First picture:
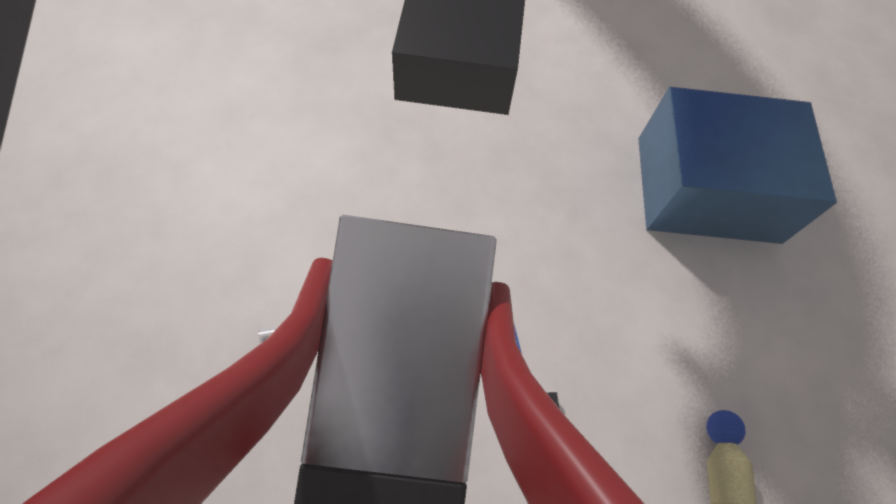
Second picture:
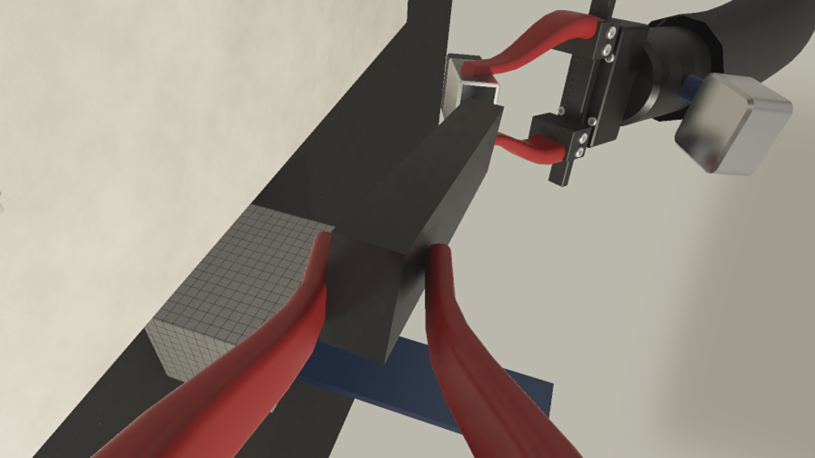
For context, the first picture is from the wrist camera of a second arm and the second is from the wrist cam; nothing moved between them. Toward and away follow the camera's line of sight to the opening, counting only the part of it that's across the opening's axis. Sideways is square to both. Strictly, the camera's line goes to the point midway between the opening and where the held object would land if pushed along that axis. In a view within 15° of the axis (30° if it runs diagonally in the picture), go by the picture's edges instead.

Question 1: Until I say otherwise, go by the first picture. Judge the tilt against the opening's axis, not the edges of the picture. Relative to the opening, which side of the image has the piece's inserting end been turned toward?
Left
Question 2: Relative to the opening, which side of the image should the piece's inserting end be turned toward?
Right
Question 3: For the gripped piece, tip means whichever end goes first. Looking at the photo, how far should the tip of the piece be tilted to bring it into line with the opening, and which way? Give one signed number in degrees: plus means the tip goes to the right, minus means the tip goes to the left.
2°
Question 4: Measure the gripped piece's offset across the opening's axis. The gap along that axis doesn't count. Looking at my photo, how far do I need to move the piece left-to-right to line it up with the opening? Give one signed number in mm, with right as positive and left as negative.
-2.8 mm
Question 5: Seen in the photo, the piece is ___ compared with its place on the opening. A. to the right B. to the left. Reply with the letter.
A
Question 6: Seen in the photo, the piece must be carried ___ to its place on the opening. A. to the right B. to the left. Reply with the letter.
B
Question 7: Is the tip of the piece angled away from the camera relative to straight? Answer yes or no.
no
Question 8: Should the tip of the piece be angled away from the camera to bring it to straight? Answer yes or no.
yes
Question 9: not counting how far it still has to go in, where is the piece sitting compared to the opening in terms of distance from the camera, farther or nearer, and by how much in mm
farther, 3.9 mm
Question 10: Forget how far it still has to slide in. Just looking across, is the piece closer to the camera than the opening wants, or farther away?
farther away
